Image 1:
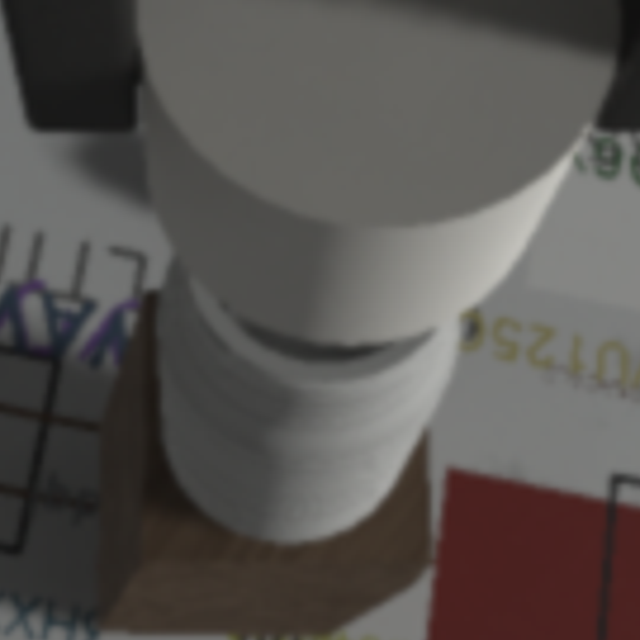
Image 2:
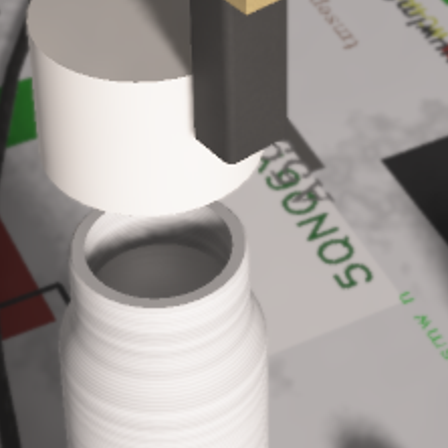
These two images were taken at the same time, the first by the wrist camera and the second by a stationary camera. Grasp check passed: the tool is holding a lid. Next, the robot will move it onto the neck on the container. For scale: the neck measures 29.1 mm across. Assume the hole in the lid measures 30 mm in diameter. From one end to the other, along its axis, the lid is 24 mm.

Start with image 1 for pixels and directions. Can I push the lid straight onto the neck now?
Yes. It's lined up and straight, so guide it straight on.

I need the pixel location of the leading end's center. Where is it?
[344, 159]

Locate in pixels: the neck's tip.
[323, 251]

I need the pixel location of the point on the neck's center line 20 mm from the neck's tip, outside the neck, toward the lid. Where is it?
[342, 162]

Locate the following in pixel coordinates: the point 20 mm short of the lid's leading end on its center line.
[371, 37]

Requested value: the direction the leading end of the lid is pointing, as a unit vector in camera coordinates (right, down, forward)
[0.00, 0.28, 0.96]

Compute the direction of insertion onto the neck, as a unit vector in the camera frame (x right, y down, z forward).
[0.00, 0.28, 0.96]

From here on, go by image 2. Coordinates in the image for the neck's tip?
[158, 245]

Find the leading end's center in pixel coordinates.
[151, 141]

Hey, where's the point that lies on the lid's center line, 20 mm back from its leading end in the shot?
[146, 34]

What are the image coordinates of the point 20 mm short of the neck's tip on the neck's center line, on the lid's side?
[153, 146]

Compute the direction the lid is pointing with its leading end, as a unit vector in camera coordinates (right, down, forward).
[0.03, 0.87, 0.50]

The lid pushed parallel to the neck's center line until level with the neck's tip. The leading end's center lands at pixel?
[157, 245]

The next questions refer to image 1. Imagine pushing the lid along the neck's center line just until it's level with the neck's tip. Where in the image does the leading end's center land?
[323, 254]

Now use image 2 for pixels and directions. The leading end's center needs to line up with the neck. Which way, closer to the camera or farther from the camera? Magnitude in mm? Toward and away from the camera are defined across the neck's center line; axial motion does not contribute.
farther, 0.1 mm

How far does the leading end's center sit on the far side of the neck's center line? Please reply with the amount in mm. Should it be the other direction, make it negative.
-0.1
